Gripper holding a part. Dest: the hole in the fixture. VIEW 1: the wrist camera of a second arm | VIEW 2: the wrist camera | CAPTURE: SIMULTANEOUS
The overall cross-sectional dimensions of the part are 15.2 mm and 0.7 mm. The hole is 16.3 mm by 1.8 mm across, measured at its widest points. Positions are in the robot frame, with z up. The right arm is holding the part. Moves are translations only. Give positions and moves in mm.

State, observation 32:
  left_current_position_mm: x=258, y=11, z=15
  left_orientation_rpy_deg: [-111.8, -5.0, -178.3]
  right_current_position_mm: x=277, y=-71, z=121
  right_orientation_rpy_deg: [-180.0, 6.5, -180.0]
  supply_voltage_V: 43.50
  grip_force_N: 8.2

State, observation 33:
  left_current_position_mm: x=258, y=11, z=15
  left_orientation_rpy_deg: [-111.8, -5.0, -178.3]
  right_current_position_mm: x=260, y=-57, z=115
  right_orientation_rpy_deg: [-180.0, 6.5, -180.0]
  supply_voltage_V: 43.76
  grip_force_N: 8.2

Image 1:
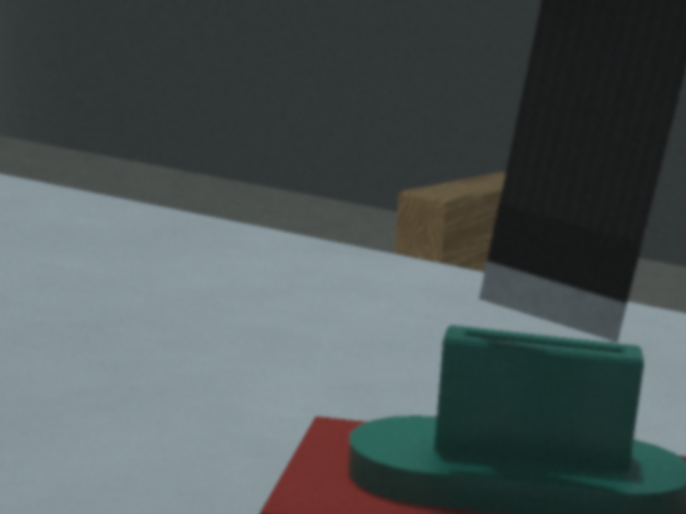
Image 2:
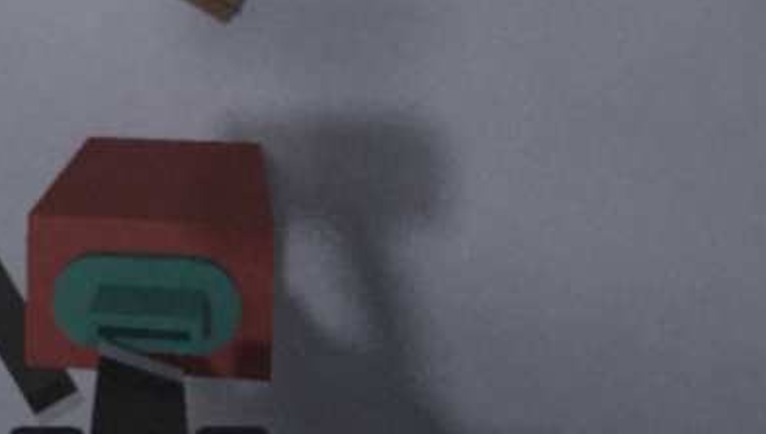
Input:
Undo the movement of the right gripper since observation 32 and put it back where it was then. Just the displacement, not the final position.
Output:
x=17, y=-14, z=6
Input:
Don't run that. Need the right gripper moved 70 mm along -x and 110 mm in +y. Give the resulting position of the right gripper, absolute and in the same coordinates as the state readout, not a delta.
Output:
x=190, y=53, z=115
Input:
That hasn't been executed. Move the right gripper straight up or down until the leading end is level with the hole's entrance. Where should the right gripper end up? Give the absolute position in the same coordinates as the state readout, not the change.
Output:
x=260, y=-57, z=112
